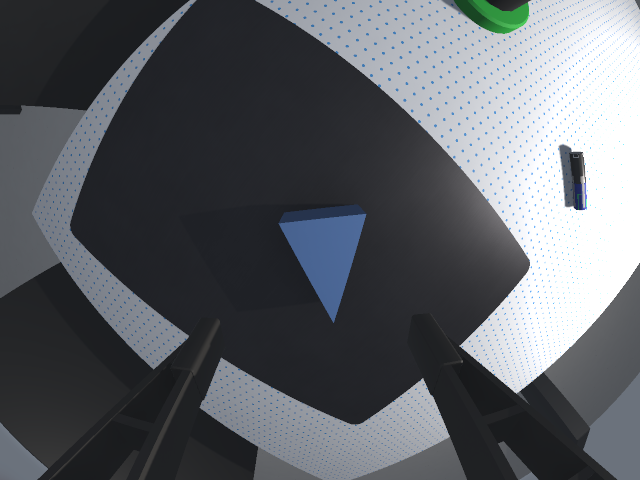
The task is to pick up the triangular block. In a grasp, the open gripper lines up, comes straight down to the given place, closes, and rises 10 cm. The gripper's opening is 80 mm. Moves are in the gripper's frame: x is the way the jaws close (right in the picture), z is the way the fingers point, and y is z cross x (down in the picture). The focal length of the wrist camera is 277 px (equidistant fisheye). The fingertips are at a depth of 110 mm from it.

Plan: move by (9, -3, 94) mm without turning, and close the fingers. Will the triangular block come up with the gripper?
Yes
